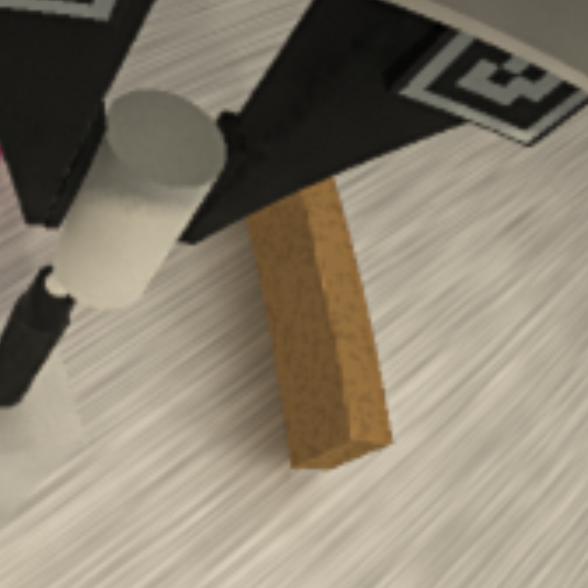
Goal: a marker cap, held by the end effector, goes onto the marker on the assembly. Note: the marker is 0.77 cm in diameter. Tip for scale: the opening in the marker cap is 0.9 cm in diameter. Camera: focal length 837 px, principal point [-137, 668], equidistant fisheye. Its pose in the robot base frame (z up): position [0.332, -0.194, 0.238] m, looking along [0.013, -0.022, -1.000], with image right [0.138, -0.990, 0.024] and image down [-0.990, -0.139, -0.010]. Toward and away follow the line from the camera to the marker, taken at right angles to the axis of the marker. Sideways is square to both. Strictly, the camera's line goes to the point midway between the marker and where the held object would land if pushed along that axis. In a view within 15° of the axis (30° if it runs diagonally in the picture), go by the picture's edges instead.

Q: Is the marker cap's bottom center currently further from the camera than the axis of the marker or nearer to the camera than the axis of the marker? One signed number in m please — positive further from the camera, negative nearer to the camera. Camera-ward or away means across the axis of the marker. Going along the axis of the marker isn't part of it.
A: -0.003
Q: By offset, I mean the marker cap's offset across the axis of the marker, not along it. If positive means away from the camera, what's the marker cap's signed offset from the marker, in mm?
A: -3 mm
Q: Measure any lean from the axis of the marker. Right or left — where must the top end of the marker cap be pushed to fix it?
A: It must be pushed to the right.
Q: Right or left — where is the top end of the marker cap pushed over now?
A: It is pushed over to the left.
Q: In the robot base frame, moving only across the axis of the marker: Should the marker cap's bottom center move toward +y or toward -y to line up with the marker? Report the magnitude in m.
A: +y, 0.002 m
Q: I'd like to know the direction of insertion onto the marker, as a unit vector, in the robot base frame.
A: [0.00, 0.00, -1.00]
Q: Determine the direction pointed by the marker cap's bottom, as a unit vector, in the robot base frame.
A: [0.01, -0.05, -1.00]
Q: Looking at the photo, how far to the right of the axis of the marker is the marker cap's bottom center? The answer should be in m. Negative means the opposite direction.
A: +0.004
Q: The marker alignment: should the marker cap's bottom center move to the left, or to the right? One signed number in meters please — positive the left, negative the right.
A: +0.004
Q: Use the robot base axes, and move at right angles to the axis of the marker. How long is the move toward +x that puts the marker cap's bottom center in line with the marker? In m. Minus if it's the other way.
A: +0.004
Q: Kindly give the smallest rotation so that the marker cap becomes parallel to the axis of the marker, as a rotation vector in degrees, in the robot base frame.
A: [3, 1, 0]
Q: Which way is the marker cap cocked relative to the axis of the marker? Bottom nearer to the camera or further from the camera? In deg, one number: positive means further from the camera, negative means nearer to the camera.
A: +2
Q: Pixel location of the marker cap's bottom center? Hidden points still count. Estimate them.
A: [99, 267]
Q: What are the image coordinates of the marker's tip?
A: [69, 265]
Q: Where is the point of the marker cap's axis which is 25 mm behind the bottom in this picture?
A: [154, 160]
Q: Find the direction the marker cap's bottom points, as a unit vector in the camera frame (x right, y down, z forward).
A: [0.03, 0.01, 1.00]
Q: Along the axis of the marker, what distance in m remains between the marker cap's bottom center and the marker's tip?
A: 0.008 m
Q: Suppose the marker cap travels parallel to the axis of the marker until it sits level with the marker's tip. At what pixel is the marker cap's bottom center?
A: [84, 292]
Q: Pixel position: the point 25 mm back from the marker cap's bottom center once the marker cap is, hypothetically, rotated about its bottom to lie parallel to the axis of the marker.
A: [166, 162]
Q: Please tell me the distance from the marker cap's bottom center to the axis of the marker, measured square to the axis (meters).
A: 0.005 m
